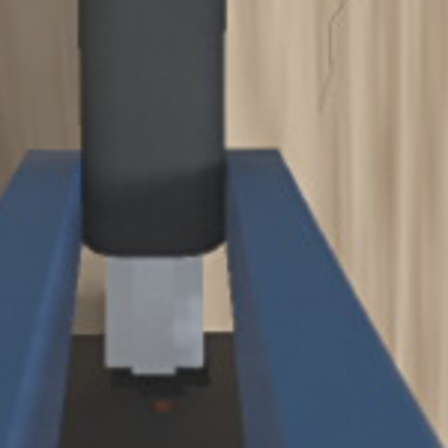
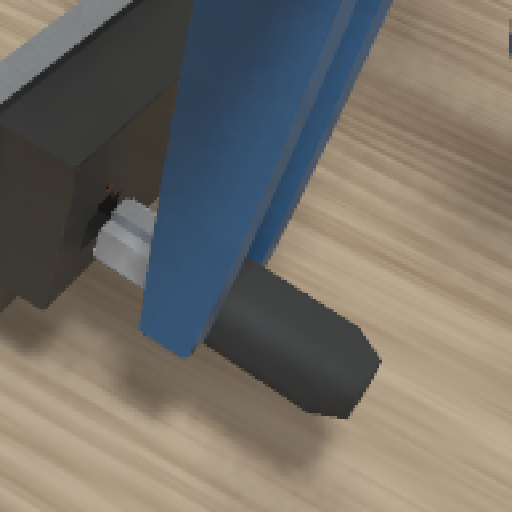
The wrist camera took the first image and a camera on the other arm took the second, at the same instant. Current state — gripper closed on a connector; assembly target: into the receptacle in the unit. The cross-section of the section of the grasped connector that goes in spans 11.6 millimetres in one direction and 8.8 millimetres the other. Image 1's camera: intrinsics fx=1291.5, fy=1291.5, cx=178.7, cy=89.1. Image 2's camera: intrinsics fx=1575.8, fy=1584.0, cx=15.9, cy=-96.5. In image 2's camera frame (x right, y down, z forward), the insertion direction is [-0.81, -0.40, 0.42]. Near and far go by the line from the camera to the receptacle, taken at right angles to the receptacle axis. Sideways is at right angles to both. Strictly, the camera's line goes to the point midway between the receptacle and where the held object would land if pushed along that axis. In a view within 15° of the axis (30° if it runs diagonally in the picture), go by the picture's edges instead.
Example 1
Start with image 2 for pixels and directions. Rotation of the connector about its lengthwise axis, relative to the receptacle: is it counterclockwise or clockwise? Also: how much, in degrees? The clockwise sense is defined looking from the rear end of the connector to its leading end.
Clockwise, 2 degrees

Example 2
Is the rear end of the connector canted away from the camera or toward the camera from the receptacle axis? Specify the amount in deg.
Away, 2 degrees

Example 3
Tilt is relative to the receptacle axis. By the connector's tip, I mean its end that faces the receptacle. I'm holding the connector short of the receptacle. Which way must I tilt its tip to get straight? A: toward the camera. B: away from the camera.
B

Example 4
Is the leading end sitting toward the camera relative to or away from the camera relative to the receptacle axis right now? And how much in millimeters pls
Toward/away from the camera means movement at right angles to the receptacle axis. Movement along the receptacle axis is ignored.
Away, 1 mm

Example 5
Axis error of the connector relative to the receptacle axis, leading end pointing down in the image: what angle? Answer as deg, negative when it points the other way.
-3

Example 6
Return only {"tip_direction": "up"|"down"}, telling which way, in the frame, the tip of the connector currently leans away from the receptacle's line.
{"tip_direction": "up"}

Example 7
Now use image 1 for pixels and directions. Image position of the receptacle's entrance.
(160, 373)

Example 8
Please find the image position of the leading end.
(154, 356)

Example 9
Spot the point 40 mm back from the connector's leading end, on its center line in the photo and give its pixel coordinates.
(152, 36)

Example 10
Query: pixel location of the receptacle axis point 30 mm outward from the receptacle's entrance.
(159, 141)

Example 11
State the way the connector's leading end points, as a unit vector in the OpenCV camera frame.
[0.00, 0.98, 0.21]

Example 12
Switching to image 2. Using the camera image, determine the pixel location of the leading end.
(111, 225)

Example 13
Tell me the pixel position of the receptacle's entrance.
(100, 221)

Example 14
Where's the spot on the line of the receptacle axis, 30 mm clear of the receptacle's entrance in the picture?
(242, 304)

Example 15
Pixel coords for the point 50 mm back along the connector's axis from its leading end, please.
(351, 381)

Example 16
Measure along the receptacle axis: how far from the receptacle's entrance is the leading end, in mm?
2 mm

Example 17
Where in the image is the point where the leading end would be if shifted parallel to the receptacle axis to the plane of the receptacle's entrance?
(101, 220)

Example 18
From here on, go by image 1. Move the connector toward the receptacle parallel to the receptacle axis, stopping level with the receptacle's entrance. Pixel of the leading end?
(154, 372)
